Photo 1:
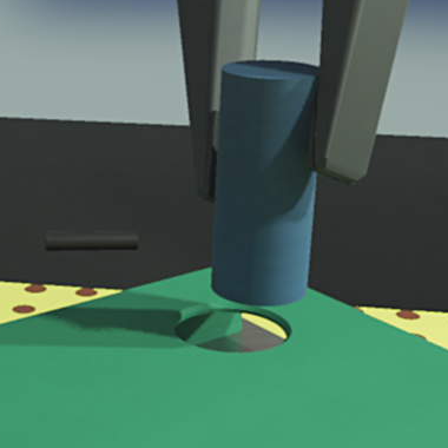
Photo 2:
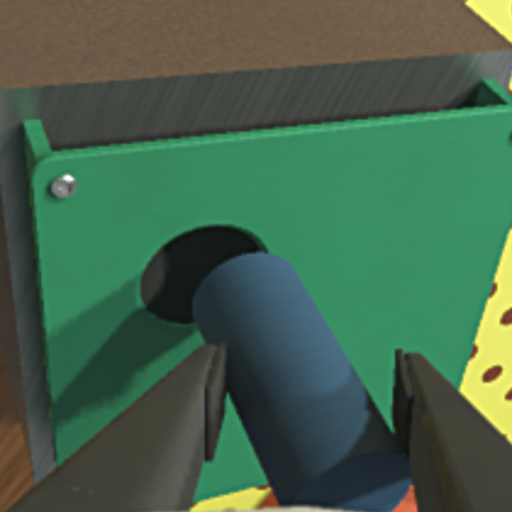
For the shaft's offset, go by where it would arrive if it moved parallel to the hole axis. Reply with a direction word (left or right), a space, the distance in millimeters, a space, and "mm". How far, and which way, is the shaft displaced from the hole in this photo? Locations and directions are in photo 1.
right 6.0 mm
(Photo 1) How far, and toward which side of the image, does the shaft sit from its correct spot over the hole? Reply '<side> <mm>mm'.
right 6.0mm
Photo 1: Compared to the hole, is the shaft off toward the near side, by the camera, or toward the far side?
Toward the near side, 1.1 mm.
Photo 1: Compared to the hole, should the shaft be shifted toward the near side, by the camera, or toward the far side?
Toward the far side, 1.1 mm.
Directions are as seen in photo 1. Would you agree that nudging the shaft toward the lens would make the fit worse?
Yes
